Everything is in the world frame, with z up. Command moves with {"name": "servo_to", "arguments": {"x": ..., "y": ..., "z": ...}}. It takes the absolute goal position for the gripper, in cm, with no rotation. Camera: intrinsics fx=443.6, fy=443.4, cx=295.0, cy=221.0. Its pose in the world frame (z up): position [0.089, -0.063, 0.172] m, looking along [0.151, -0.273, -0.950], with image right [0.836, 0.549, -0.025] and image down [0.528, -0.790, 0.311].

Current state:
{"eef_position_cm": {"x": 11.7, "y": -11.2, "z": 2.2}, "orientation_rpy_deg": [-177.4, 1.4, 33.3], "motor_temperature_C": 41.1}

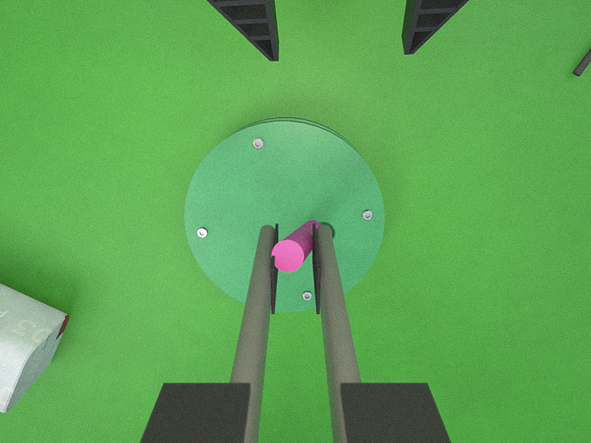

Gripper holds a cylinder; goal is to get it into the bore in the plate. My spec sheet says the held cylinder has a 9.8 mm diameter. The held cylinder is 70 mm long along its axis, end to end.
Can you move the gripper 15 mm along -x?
{"name": "servo_to", "arguments": {"x": 10.2, "y": -11.2, "z": 2.2}}
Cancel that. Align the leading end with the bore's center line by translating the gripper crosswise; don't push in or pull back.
{"name": "servo_to", "arguments": {"x": 12.2, "y": -11.1, "z": 2.2}}
